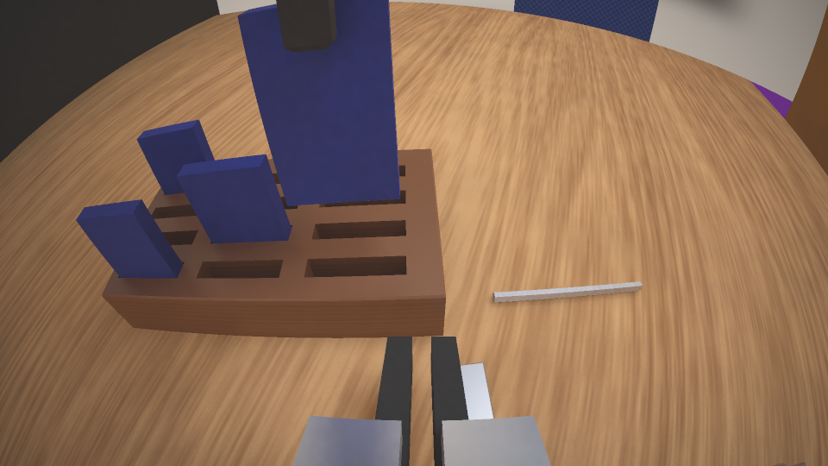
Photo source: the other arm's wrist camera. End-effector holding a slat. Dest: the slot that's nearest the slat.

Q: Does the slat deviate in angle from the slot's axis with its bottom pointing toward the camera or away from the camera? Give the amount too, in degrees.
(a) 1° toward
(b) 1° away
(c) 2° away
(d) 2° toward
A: d

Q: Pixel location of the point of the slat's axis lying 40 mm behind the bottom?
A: (321, 67)

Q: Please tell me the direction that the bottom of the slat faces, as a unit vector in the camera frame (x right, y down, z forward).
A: [0.02, 0.70, 0.71]

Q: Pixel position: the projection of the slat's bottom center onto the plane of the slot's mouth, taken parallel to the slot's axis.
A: (356, 254)

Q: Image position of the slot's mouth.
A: (354, 266)

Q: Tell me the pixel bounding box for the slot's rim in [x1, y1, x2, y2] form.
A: [303, 255, 406, 277]

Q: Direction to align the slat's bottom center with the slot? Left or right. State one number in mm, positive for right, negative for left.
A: -1

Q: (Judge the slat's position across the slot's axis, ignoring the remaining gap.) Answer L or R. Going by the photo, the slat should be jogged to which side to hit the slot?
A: L

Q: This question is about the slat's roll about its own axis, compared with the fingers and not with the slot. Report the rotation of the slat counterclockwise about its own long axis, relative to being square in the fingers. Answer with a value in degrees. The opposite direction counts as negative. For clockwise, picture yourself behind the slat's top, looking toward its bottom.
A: 0

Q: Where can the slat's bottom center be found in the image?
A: (343, 195)

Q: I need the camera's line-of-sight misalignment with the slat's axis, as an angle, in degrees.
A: 53°

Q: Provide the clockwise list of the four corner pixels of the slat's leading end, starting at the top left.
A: (292, 192), (400, 185), (400, 199), (287, 206)

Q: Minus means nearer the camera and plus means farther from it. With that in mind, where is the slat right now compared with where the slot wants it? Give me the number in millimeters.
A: +5 mm

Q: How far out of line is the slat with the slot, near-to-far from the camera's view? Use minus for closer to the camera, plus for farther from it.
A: +5 mm
